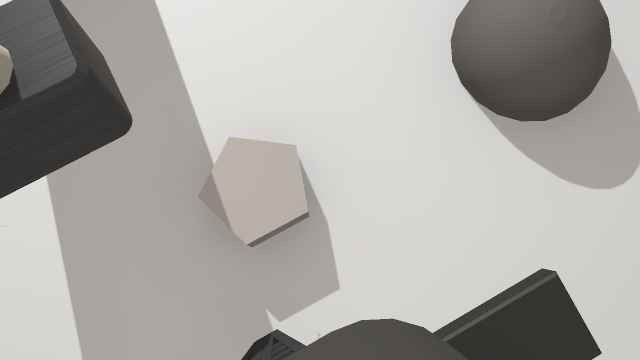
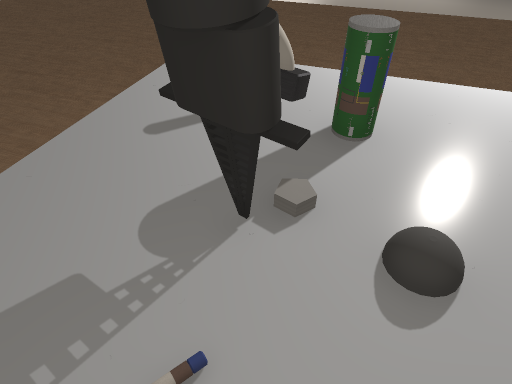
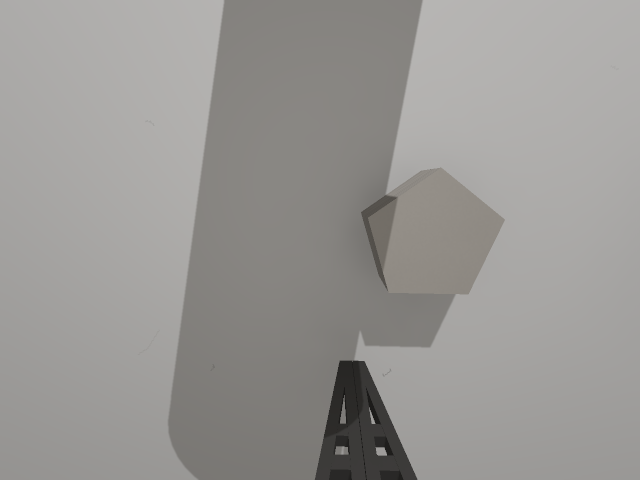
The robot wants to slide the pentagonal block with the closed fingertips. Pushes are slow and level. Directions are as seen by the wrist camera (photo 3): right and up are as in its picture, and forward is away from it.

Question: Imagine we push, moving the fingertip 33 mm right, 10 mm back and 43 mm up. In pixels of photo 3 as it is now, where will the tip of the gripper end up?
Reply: [450, 253]

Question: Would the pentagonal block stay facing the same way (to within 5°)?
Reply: No
